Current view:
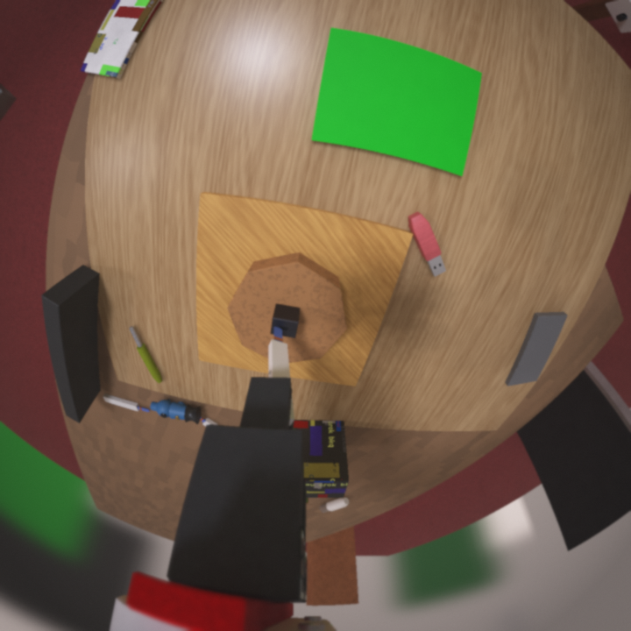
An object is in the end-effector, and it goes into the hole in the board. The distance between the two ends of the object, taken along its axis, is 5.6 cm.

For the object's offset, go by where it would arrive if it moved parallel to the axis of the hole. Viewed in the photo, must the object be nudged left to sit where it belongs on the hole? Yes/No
No
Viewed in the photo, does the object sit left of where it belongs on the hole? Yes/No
Yes
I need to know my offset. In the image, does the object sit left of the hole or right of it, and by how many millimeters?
Left of it, 3.5 mm
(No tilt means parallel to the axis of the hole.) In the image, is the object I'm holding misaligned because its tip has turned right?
No
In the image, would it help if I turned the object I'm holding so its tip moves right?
Yes
